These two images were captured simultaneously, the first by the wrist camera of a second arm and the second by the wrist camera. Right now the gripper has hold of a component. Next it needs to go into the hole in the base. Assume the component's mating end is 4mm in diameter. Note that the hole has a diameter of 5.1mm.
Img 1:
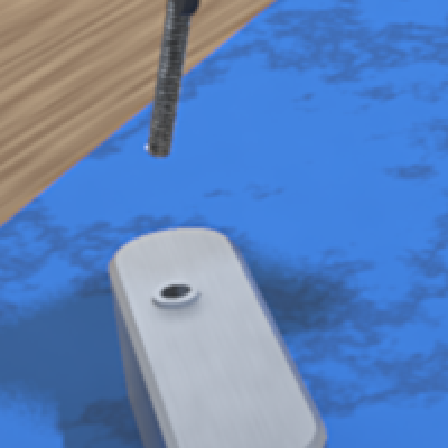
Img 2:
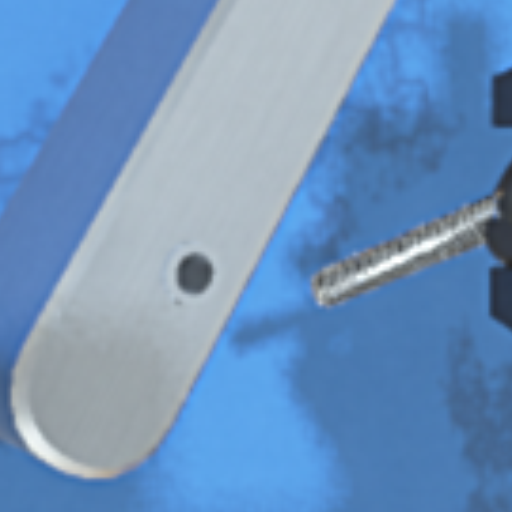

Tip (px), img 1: [158, 151]
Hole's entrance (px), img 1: [175, 291]
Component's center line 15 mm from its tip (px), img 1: [169, 75]
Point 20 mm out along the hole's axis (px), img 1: [160, 181]
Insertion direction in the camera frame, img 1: [0.04, 0.90, 0.44]
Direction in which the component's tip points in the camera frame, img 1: [-0.24, 0.76, 0.61]
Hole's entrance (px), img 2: [194, 274]
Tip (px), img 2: [325, 288]
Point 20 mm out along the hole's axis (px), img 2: [289, 294]
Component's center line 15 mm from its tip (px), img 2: [410, 252]
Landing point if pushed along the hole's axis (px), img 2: [198, 263]
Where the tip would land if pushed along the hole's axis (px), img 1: [178, 294]
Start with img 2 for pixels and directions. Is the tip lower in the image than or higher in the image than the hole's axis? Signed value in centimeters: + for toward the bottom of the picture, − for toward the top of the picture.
-0.14
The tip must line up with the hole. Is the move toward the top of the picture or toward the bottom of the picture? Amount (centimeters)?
0.14 cm down
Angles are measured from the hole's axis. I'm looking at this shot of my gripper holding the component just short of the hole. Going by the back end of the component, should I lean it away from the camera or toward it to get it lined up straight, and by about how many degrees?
Away from the camera, 5°
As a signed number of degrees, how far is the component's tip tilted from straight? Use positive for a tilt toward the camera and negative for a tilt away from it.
-5°
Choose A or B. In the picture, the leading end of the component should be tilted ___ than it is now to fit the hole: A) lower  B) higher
B
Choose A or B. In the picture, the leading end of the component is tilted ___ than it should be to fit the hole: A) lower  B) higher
A
